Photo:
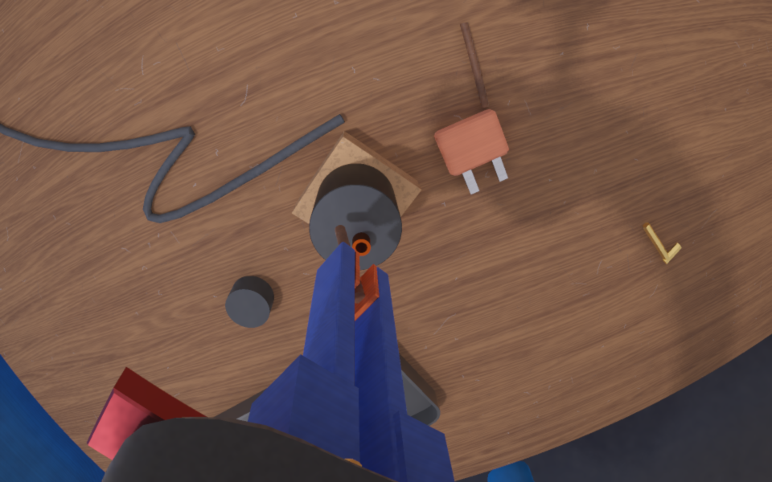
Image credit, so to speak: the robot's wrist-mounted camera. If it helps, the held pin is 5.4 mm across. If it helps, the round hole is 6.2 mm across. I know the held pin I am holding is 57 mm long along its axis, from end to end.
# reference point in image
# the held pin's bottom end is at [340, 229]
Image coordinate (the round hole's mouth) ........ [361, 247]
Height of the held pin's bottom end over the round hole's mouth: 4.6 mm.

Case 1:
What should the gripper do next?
Swing the held pin's rear end 9 deg left and 4 deg toward the camera, pivoting on its tip. Move the held pin 11.1 mm right and 11.6 mm away from the camera. Then guide it straight in.
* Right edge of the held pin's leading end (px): [345, 229]
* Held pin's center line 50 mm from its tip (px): [355, 287]
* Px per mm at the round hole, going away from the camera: 1.7
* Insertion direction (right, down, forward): [-0.05, -0.41, 0.91]
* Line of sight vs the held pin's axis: 28 deg
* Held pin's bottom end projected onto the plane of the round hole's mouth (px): [340, 226]
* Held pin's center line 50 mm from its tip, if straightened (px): [335, 280]
